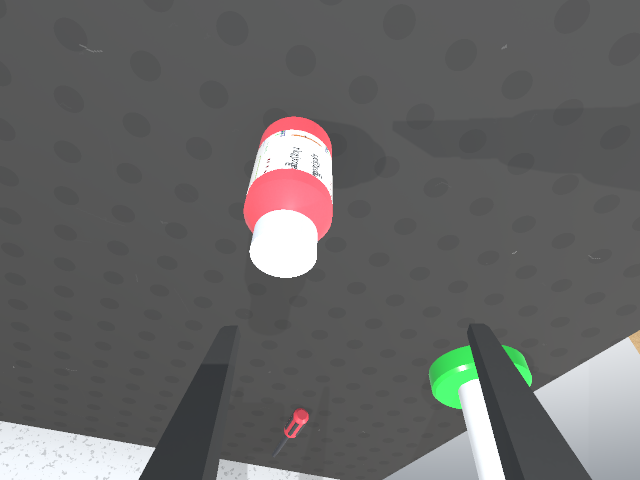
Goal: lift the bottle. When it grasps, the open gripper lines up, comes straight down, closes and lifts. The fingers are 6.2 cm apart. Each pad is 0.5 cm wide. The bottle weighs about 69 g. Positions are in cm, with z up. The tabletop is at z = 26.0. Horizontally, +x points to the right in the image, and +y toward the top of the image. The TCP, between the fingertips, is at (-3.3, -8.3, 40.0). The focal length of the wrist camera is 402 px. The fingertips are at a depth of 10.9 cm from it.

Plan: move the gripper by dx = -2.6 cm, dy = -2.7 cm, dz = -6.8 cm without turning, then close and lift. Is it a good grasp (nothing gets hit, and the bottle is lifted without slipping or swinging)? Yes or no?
Yes

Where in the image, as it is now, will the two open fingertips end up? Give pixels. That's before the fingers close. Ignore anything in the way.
(213, 234) and (353, 232)

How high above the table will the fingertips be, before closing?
7.2 cm

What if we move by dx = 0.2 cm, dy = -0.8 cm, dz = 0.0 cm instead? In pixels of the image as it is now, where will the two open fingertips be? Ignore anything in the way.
(251, 347) and (469, 345)
